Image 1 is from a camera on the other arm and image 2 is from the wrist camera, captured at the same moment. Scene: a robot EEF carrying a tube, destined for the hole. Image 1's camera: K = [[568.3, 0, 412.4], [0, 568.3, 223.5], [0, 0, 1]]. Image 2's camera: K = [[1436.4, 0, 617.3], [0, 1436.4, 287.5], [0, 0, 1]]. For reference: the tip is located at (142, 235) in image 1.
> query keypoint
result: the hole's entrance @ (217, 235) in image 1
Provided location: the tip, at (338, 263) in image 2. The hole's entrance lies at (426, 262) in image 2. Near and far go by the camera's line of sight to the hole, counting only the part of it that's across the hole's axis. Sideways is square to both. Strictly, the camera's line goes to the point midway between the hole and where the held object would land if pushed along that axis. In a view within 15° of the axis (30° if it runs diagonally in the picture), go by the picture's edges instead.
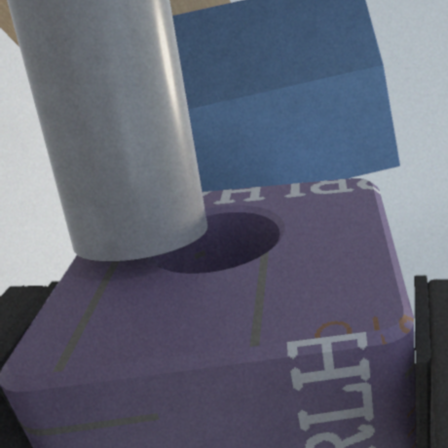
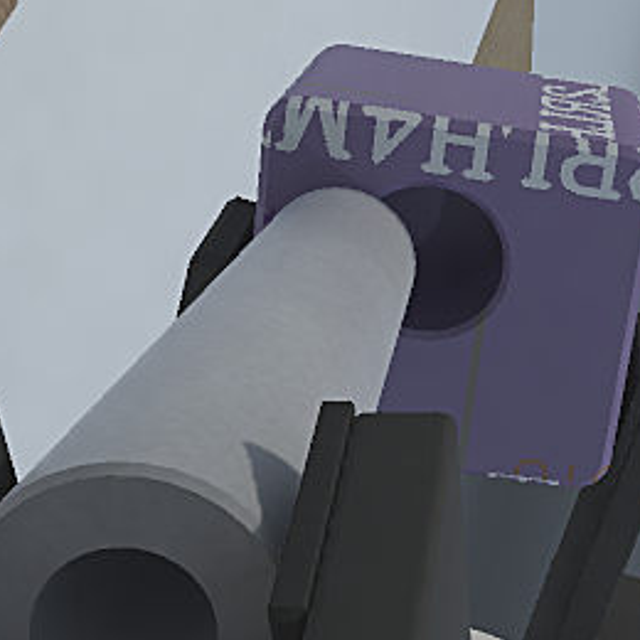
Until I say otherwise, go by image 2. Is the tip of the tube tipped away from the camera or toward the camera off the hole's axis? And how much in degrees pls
Away, 8.1 degrees
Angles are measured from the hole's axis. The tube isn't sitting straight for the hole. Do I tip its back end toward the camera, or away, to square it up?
Away
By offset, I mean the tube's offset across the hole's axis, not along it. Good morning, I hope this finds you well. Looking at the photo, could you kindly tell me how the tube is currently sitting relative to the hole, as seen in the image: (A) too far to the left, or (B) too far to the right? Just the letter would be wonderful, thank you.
A
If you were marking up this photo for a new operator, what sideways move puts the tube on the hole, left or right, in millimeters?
Right, 10.0 mm
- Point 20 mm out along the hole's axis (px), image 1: (189, 113)
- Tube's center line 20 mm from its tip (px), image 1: (114, 102)
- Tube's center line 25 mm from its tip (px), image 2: (312, 307)
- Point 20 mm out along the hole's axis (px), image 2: (410, 319)
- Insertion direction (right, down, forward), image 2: [-0.04, -0.34, 0.94]
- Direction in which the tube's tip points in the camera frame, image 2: [-0.08, -0.21, 0.98]
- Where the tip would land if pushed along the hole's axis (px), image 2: (341, 257)
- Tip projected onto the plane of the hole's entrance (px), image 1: (146, 246)
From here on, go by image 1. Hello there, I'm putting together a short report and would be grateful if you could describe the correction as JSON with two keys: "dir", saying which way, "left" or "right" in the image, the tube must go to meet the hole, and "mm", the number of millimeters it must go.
{"dir": "right", "mm": 10.3}
